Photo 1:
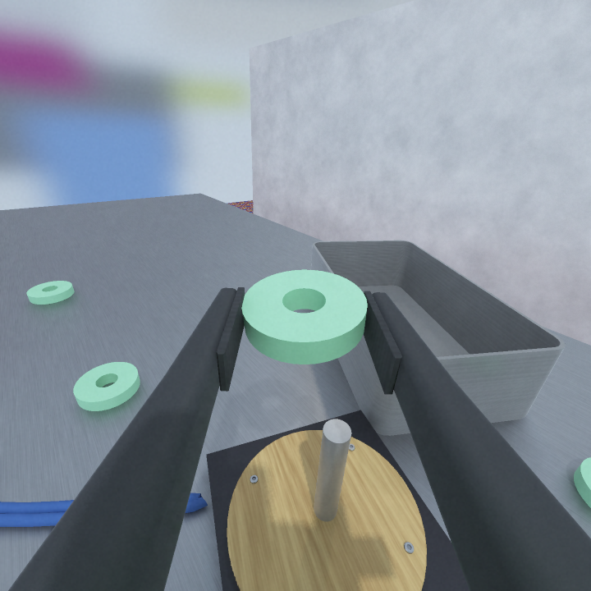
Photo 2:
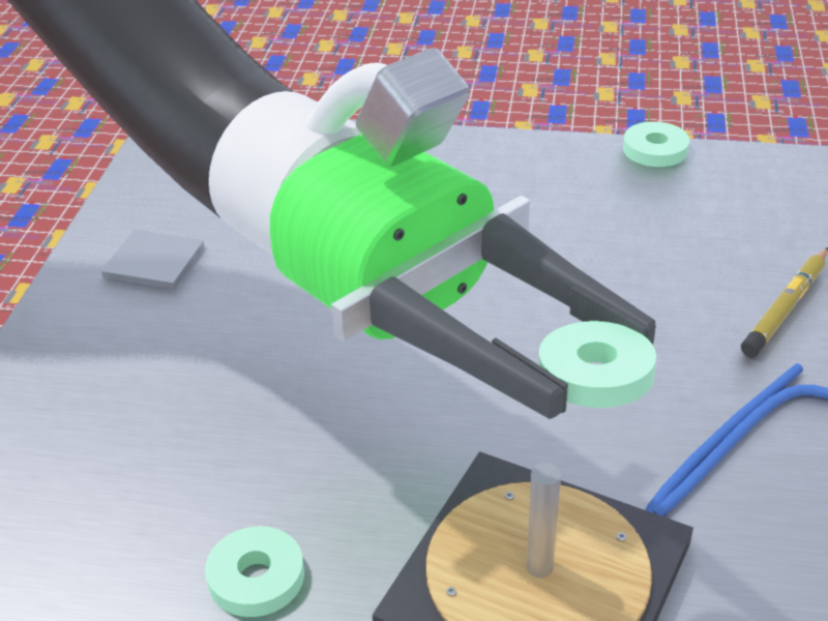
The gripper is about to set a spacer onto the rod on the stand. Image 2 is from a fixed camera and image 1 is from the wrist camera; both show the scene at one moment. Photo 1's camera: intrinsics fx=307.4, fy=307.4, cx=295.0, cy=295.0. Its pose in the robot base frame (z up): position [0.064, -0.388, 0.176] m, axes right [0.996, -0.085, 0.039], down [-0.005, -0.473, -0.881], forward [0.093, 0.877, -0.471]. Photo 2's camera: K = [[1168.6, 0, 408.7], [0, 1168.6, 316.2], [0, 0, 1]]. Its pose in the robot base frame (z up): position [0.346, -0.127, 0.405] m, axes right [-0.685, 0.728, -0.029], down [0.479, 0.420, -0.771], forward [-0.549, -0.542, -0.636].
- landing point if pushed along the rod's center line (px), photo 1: (298, 414)
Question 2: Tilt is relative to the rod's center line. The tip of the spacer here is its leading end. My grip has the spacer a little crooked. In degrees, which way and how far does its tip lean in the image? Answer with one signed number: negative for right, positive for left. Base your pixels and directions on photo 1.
-3°
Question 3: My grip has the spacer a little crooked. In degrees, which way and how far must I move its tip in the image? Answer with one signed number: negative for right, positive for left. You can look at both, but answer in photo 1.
3°
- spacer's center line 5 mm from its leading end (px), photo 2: (596, 362)
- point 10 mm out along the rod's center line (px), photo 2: (547, 455)
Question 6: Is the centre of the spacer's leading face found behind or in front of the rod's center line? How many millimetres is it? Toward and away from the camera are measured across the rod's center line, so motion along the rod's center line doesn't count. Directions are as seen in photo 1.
behind, 4.8 mm
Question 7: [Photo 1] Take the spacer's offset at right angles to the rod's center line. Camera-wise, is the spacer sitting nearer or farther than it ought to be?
farther
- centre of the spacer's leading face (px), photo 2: (596, 373)
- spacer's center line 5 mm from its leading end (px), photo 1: (304, 309)
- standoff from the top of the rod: 46.9 mm
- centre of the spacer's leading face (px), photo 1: (304, 321)
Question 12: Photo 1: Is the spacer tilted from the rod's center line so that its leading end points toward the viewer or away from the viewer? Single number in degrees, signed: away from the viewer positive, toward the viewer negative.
6
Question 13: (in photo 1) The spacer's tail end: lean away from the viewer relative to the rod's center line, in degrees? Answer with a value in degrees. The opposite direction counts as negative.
-6
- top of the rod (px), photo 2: (546, 473)
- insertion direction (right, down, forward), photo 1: [-0.04, 0.88, 0.47]
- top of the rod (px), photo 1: (337, 430)
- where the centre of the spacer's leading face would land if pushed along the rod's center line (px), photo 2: (587, 463)
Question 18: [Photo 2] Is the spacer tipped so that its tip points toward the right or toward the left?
Its tip points toward the right.
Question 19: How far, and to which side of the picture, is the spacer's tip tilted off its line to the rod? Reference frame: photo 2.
2° to the right
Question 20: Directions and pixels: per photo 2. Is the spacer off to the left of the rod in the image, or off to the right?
It's off to the right.
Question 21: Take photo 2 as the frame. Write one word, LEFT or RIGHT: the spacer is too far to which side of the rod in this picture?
RIGHT
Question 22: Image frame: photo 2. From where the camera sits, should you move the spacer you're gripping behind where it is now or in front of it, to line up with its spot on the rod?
In front
